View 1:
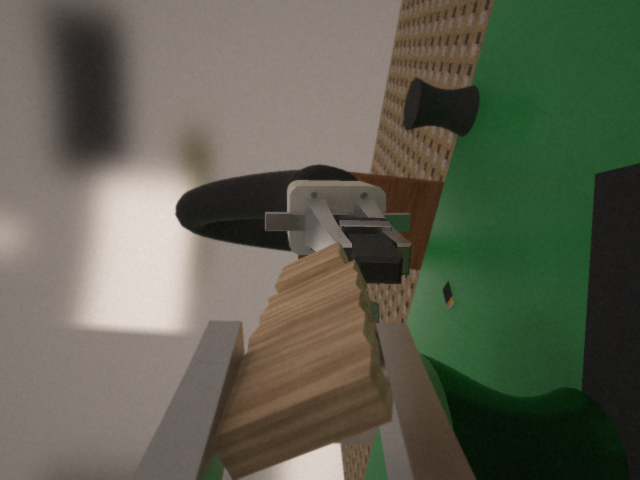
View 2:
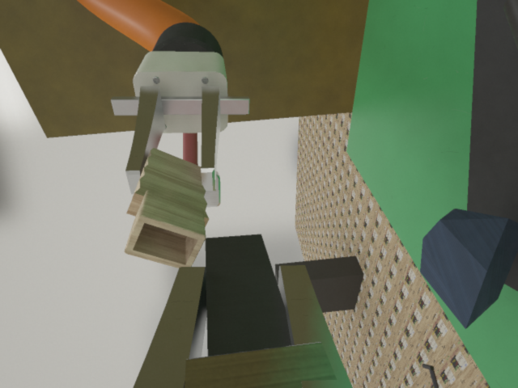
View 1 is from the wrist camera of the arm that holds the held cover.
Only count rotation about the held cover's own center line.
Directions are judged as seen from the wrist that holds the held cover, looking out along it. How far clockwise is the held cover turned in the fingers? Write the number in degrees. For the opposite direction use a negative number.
-27
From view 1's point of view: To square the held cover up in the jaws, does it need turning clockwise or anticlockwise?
Clockwise
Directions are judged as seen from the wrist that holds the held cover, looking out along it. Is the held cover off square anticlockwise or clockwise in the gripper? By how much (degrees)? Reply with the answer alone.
27 degrees anticlockwise
